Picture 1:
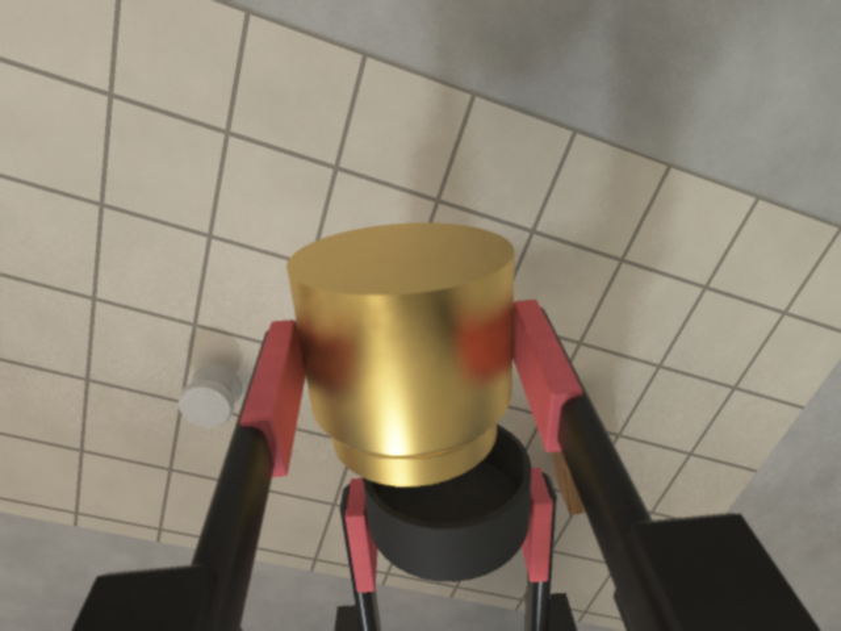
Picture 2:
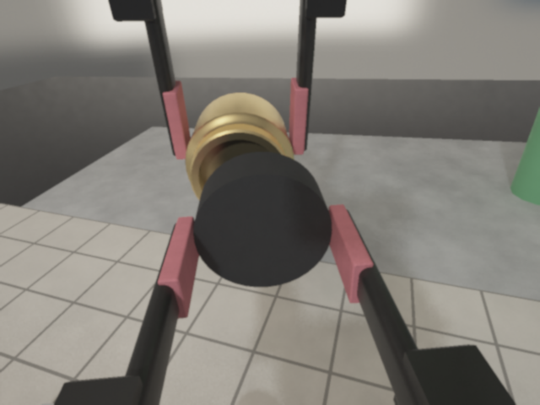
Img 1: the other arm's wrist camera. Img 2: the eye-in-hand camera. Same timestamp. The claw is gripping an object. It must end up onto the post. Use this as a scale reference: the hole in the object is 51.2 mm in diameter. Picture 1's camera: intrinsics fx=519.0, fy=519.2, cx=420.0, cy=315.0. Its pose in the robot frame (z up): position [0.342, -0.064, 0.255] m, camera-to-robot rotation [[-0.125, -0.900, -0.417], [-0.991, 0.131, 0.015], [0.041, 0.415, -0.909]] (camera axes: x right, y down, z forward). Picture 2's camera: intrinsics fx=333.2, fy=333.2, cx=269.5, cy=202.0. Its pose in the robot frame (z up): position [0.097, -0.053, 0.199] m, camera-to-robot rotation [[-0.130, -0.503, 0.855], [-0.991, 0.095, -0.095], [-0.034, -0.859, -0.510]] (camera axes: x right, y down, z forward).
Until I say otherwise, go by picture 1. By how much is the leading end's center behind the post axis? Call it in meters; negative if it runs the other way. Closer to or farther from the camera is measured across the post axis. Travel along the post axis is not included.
+0.0065

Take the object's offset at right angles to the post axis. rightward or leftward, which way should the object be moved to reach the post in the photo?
leftward

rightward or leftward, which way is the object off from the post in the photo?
rightward
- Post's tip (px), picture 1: (414, 430)
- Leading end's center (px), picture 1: (445, 462)
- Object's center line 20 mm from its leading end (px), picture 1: (448, 507)
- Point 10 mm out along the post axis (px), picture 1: (416, 456)
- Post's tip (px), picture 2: (240, 178)
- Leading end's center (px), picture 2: (261, 208)
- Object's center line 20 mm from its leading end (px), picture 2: (263, 234)
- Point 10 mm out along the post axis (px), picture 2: (239, 188)
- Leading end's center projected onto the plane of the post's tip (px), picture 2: (259, 189)
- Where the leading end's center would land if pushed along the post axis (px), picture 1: (443, 415)

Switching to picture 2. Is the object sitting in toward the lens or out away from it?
out

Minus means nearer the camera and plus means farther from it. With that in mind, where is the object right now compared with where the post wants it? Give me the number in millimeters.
+5.9 mm

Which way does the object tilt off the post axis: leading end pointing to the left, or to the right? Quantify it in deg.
0°
